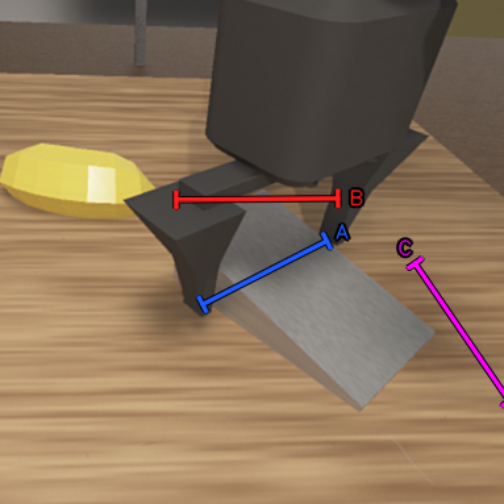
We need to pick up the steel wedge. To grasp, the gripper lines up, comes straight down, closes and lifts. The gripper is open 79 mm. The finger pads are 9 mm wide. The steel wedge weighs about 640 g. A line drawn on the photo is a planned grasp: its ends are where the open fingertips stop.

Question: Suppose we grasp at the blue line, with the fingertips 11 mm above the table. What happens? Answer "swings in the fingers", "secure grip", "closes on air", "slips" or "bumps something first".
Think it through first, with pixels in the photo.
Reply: Open fingertips: (202, 304) and (326, 240)
Way in: clear.
The fingers overlap it by 9 mm from their tips.
Width at the pads: 58 mm
Once gripped, the pads press on it about 5° from head-on.
Weight: about 640 g
Center of mass: (277, 275), 3 mm horizontally from the middle of where it's gripped
The pads can hold that.
Answer: secure grip
